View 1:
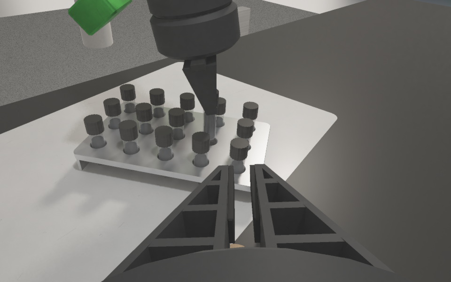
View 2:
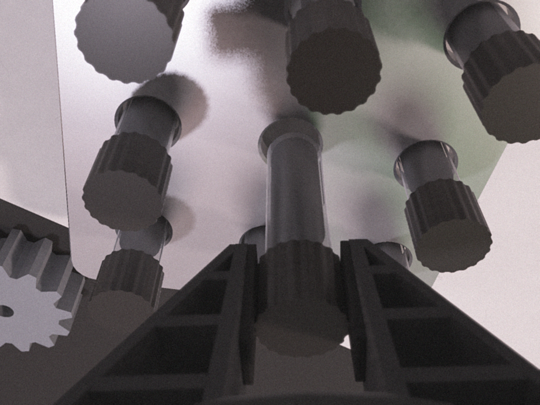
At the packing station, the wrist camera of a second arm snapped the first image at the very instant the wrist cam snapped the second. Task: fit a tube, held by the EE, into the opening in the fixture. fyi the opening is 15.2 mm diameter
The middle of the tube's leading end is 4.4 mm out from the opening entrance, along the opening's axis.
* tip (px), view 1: (209, 137)
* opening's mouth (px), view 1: (209, 141)
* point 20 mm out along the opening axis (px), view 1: (210, 125)
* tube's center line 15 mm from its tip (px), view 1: (209, 125)
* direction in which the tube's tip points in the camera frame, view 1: [-0.05, 0.81, 0.58]
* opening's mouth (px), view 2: (290, 146)
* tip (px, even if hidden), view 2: (294, 152)
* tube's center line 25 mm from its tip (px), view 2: (297, 219)
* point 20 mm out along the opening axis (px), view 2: (292, 195)
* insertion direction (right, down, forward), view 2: [0.01, -0.63, 0.77]
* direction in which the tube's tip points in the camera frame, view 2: [0.01, -0.63, 0.77]
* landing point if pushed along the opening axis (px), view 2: (293, 142)
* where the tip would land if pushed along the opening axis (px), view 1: (209, 140)

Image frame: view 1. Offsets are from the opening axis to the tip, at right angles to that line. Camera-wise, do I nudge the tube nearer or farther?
nearer

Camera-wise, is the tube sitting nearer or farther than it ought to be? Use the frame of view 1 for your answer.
farther
